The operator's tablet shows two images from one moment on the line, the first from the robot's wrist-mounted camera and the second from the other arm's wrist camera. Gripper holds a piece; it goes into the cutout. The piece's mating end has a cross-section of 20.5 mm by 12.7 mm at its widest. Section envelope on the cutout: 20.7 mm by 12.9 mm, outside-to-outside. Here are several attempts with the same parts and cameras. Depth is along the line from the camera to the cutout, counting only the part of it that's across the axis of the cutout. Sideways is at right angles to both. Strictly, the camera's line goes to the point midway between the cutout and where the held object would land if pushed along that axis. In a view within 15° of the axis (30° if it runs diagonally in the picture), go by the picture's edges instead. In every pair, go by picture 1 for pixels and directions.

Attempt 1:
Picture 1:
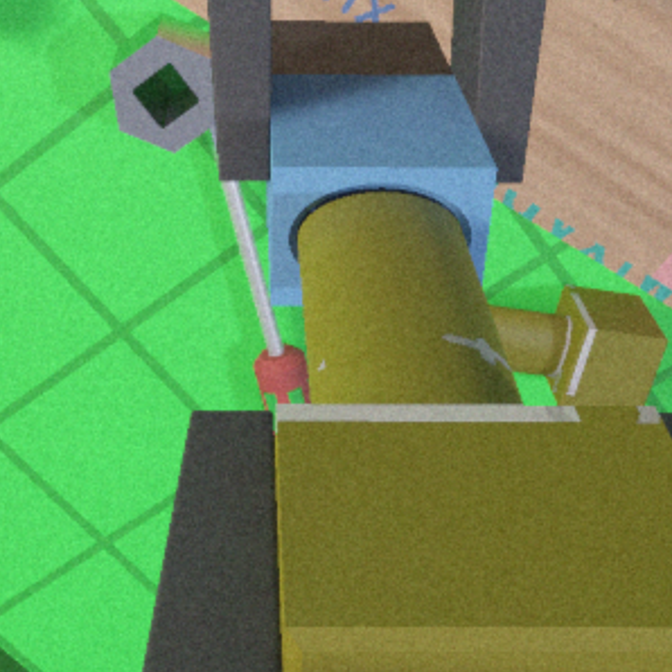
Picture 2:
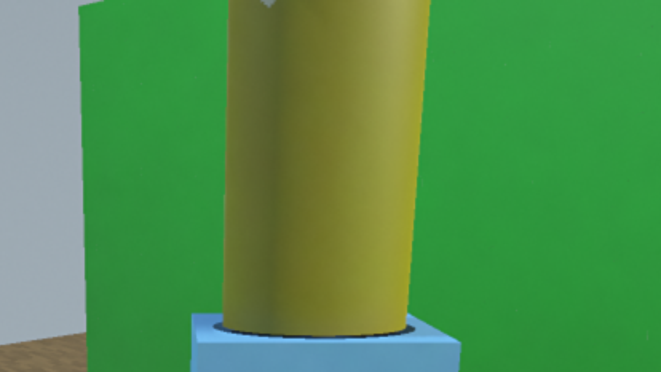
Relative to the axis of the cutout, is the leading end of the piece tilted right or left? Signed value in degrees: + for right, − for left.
0.0
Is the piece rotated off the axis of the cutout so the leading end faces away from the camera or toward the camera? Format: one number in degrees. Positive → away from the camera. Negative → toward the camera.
0.0
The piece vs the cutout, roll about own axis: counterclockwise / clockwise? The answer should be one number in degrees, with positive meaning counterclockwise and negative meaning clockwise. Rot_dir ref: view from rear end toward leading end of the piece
0.0
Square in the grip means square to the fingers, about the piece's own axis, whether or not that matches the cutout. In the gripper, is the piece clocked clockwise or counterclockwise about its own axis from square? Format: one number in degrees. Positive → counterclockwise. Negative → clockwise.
0.0
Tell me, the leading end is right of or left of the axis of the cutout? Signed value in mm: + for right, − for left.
0

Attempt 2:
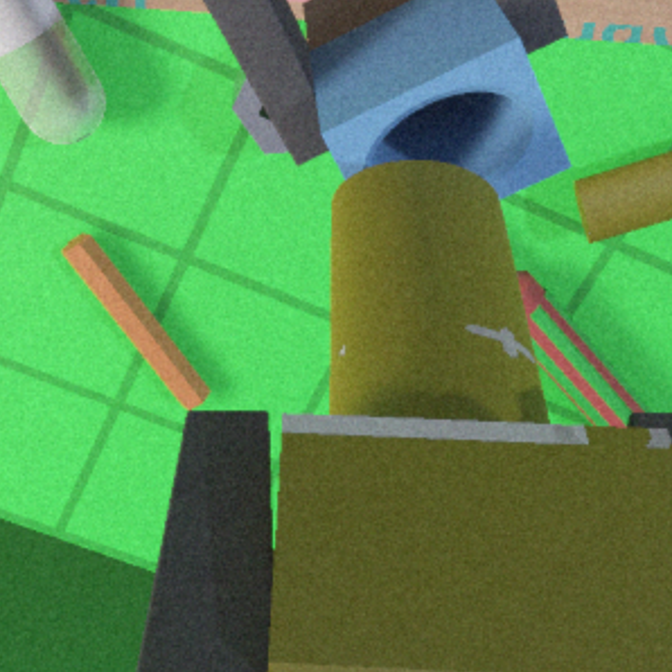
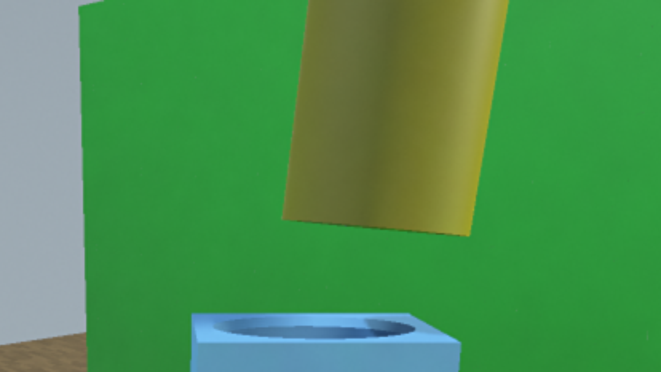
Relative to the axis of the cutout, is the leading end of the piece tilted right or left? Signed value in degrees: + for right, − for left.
5.1
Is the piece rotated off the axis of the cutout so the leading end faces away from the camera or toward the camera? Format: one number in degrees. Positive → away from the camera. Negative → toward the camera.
-3.5
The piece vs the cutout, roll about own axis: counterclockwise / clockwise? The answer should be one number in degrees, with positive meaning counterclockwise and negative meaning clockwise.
-28.1
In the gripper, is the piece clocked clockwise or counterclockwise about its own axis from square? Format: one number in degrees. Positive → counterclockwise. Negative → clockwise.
0.2
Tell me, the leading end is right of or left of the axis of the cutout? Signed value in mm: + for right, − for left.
-6

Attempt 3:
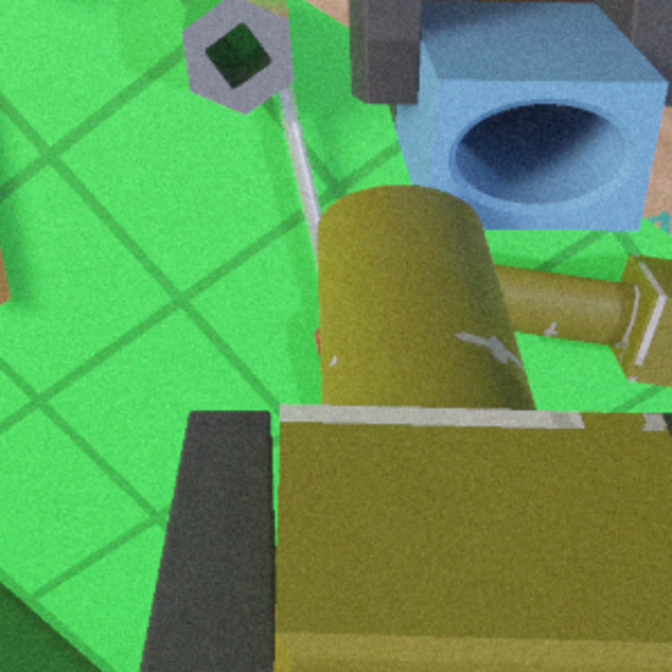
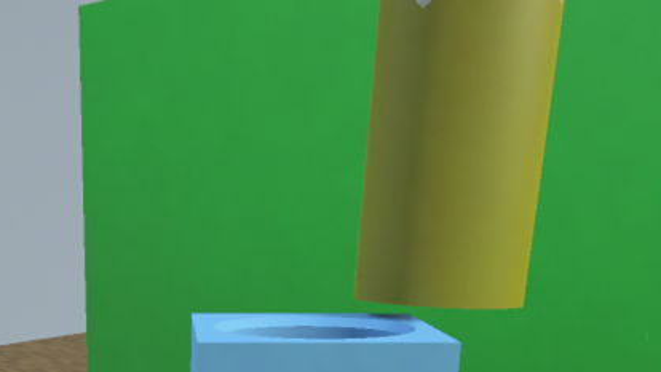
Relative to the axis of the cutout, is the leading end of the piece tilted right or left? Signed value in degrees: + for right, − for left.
2.3
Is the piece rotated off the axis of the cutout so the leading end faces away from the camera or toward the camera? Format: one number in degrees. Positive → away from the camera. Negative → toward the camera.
-0.3
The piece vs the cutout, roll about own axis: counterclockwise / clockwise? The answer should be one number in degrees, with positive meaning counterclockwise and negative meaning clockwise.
0.1
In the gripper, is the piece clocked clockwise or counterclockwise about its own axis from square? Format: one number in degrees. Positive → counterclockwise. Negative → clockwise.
0.0
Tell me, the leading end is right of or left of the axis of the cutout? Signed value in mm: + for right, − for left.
-19

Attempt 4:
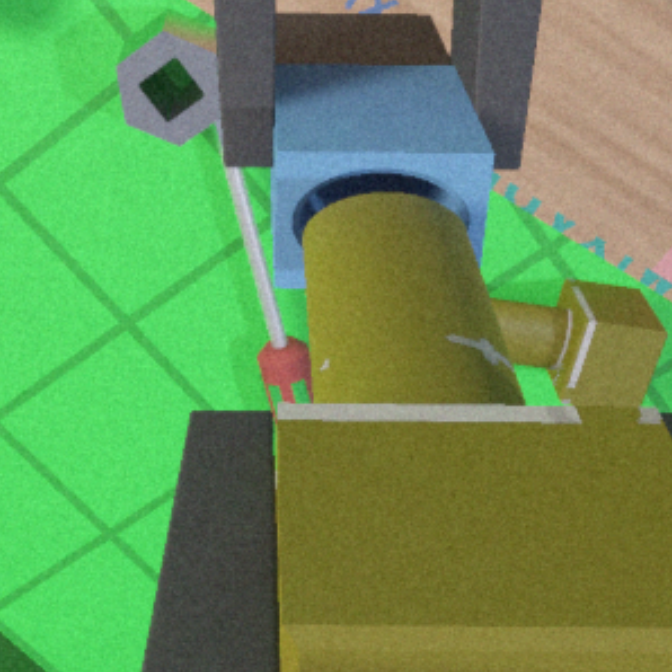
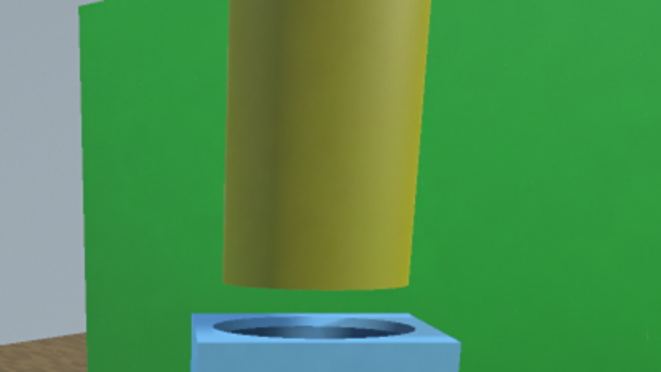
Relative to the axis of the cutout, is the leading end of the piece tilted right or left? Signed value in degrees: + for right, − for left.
0.3
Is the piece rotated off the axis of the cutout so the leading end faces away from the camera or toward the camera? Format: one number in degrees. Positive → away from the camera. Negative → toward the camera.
0.1
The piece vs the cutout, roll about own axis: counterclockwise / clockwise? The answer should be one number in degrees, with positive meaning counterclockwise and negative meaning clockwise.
0.0
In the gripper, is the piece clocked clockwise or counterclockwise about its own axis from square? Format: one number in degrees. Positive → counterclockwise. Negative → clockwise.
0.0
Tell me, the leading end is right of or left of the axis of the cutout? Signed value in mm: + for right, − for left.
0
